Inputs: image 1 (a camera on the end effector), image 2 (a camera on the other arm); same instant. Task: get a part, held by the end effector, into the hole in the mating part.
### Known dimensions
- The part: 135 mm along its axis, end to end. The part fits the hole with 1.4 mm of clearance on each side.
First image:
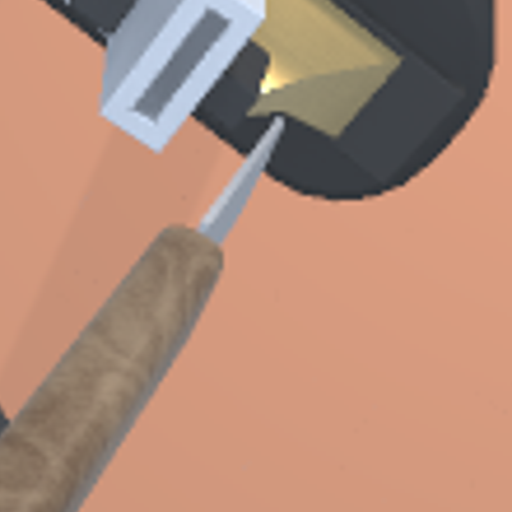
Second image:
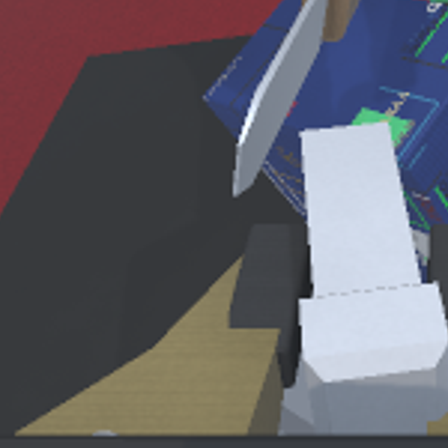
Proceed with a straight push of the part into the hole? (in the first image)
Not yet. Tilt the part's tail end 14° right and 10° to the far side, pivoting on its tip. Turn it 14° clockwise, as seen from its tail end. Move the part 13.0 mm left and 9.6 mm to the near side. Then push it straight in.
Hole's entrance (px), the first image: (180, 68)
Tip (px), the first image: (267, 154)
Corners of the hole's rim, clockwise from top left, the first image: (209, 9), (230, 24), (153, 123), (132, 110)
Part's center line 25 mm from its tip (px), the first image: (230, 207)
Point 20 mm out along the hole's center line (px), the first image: (179, 126)
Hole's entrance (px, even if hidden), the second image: (352, 206)
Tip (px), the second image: (237, 171)
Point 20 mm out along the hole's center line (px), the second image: (342, 130)
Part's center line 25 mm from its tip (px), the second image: (282, 85)
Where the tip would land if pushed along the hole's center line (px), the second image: (236, 216)
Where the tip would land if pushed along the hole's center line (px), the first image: (265, 121)
